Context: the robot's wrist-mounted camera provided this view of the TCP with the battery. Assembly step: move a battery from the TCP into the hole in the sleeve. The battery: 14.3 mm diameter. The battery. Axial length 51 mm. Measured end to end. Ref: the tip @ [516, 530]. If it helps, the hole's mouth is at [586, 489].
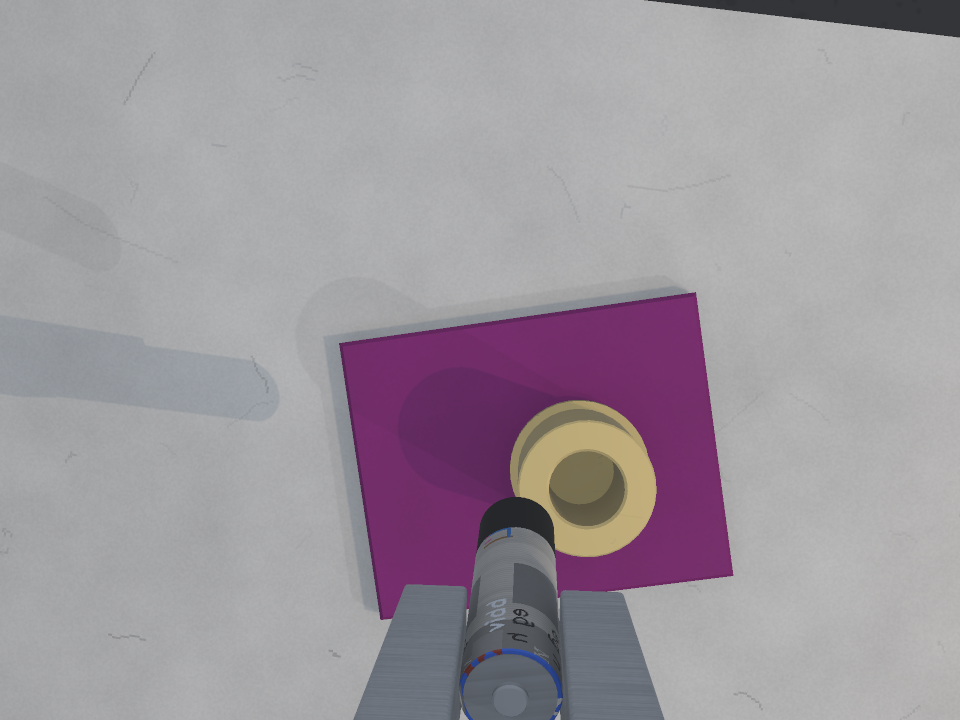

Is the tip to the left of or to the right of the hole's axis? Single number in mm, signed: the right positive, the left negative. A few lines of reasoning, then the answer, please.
Tip at [516, 530], hole at [586, 489]
Gap along the axis ≈ 26.2 mm
Pushed straight in, it lands at [517, 501]
Its miss has a component of 69.6 px to the left
Scale that way ≈ 4.53 px/mm
Offset = 69.6 / 4.53 = 15.4 mm
So: -15.4
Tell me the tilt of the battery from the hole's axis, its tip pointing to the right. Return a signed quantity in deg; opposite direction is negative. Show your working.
Tip at [516, 530]
50 mm back along its center line: [510, 696]
If it were straight, that would be at [515, 621]
The difference has a component of 4.6 px to the left
At about 7.41 px/mm, that's 4.6 / 7.41 = 0.6 mm
Its rear end leans asin(0.6 / 50) = 1° that way, so its tip points to the right
So: 1
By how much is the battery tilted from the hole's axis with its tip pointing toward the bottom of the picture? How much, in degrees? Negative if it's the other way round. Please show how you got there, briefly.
Tip at [516, 530]
50 mm back along its center line: [510, 696]
If it were straight, that would be at [515, 621]
The difference has a component of 77.8 px toward the bottom of the picture
At about 7.27 px/mm, that's 77.8 / 7.27 = 10.7 mm
Its rear end leans asin(10.7 / 50) = 12° that way, so its tip points toward the top of the picture
So: -12
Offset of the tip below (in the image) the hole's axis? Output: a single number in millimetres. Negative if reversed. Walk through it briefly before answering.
Tip at [516, 530], hole at [586, 489]
Gap along the axis ≈ 26.2 mm
Pushed straight in, it lands at [517, 501]
Its miss has a component of 12.8 px toward the bottom of the picture
Scale that way ≈ 4.47 px/mm
Offset = 12.8 / 4.47 = 2.9 mm
So: 2.9
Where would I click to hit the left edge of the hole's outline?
[549, 488]
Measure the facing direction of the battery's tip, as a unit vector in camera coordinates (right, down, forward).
[0.06, -0.26, 0.96]
